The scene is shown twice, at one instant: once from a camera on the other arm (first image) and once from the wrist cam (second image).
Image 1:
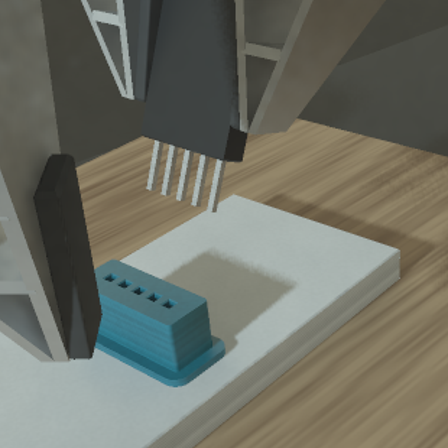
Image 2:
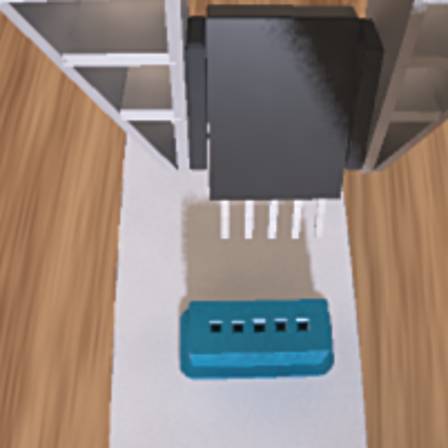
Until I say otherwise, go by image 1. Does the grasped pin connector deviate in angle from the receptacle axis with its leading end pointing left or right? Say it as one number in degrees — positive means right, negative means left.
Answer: -19
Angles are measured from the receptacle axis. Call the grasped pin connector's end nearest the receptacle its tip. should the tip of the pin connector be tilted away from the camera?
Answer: yes
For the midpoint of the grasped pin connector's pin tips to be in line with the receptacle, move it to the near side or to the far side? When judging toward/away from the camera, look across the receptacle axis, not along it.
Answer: near side
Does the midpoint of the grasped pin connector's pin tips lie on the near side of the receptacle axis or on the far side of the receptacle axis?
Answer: far side
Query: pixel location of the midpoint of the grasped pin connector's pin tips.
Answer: (180, 200)
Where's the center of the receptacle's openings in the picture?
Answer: (139, 290)
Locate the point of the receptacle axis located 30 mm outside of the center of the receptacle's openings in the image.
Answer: (106, 115)
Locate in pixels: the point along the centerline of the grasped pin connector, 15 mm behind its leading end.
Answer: (197, 106)
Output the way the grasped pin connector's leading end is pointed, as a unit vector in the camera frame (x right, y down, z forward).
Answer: [-0.21, 0.93, 0.29]
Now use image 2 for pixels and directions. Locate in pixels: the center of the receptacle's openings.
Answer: (259, 326)
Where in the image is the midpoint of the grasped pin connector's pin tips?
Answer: (271, 236)
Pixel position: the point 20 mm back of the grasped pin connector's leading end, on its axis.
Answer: (277, 121)
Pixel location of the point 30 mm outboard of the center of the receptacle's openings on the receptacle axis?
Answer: (274, 254)
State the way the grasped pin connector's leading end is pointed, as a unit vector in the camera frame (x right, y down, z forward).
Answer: [0.01, 0.83, 0.56]
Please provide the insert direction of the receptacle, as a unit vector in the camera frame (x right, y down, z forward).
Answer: [0.00, 0.52, 0.86]
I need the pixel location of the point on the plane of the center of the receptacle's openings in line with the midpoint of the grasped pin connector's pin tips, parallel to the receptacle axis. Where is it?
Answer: (266, 266)
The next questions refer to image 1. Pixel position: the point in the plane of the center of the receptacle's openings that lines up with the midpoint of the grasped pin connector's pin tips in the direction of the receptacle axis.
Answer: (189, 265)
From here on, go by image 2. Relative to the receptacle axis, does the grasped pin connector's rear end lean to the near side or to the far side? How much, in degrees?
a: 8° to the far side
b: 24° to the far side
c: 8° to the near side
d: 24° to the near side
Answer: b
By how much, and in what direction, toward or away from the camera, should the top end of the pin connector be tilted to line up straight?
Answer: 24° toward the camera
